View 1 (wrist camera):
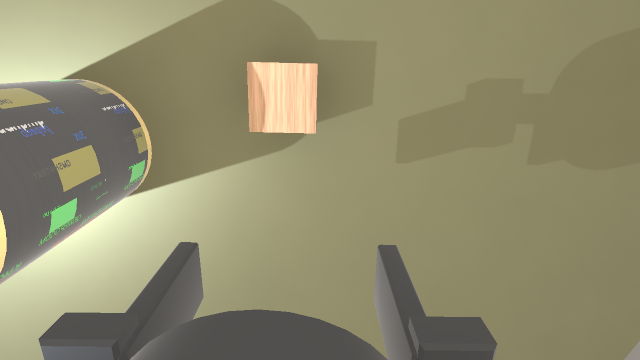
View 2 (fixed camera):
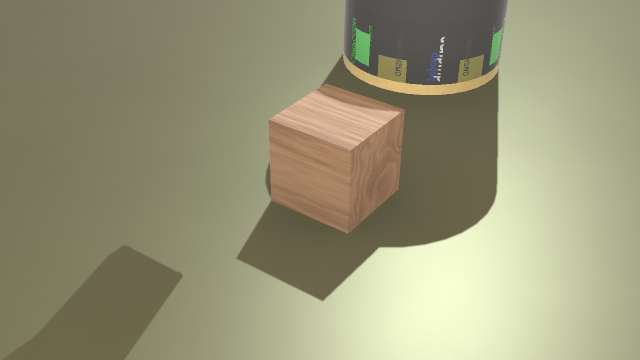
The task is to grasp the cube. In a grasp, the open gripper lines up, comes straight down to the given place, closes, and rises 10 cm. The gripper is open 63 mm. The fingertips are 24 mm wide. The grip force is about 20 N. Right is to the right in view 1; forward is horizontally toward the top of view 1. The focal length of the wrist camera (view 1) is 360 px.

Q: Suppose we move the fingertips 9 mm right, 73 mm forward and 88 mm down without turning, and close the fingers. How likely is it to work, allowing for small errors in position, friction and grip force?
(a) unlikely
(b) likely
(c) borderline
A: c

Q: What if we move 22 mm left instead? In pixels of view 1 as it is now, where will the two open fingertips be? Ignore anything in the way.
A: (143, 269) and (315, 271)
